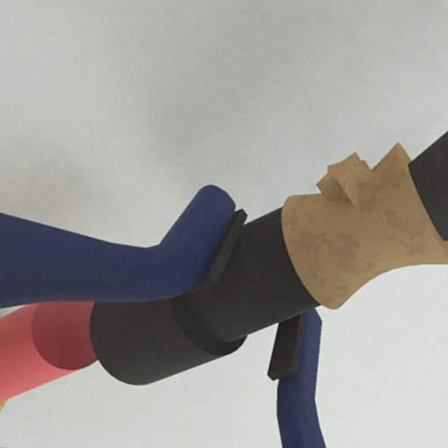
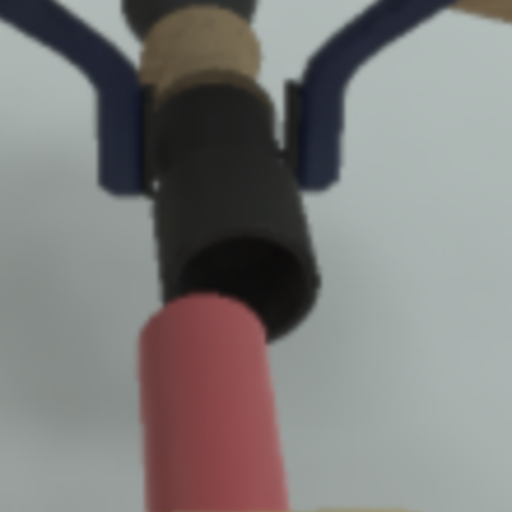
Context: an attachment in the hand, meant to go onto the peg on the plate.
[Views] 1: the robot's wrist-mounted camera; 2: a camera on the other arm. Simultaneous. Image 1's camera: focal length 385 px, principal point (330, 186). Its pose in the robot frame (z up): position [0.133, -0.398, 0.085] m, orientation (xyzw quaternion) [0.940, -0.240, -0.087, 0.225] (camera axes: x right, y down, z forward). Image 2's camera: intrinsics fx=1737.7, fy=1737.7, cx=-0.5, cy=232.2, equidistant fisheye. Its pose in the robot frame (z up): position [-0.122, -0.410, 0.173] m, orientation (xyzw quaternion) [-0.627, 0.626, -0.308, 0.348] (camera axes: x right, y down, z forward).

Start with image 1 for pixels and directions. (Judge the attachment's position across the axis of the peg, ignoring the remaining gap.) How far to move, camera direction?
3.1 mm toward the camera.
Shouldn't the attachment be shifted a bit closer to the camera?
Yes
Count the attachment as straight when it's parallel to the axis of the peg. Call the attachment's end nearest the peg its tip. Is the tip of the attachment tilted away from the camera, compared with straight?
Yes
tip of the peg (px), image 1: (75, 326)
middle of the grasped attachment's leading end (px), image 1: (140, 326)
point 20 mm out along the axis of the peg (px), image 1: (148, 293)
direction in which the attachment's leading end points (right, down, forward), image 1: [-0.86, 0.42, 0.30]
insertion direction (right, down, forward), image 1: [-0.87, 0.41, 0.27]
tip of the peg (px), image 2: (201, 347)
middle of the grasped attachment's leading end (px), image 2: (241, 290)
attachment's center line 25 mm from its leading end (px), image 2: (223, 186)
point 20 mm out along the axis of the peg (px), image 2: (191, 257)
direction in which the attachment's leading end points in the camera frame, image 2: [-0.01, 0.58, -0.81]
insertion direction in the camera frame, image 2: [-0.03, 0.57, -0.82]
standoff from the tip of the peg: 12.2 mm
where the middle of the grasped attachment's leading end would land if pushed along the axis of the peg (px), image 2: (248, 346)
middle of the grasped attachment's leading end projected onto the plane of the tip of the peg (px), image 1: (97, 344)
